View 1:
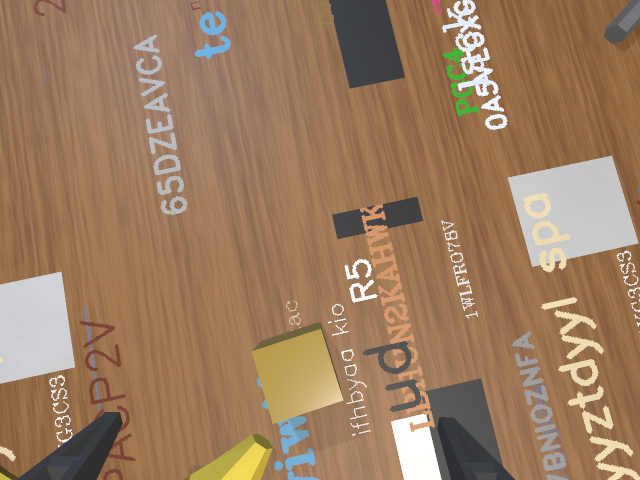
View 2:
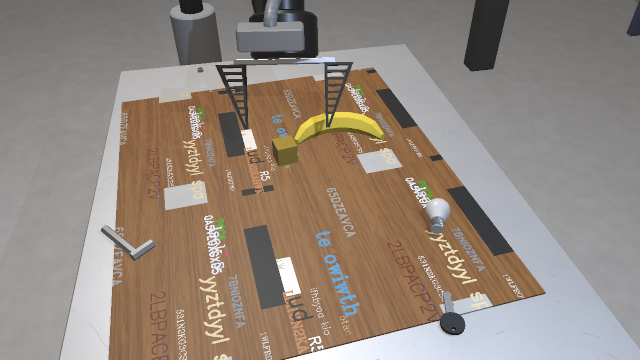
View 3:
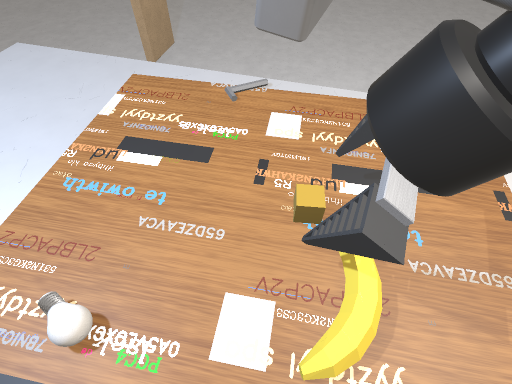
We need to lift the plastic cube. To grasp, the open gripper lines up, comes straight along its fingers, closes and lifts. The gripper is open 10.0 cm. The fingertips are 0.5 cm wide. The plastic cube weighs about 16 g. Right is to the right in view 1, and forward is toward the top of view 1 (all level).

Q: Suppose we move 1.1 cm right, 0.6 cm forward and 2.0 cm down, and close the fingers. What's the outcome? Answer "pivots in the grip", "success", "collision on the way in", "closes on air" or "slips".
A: success

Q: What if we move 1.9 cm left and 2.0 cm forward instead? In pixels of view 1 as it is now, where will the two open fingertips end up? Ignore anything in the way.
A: [65, 351] and [377, 356]

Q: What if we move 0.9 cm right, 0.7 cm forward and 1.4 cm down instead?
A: [167, 384] and [450, 388]

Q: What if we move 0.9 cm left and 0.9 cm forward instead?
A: [95, 389] and [410, 394]

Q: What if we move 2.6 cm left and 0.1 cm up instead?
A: [36, 418] and [357, 424]

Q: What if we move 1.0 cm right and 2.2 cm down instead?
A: [178, 397] and [447, 401]
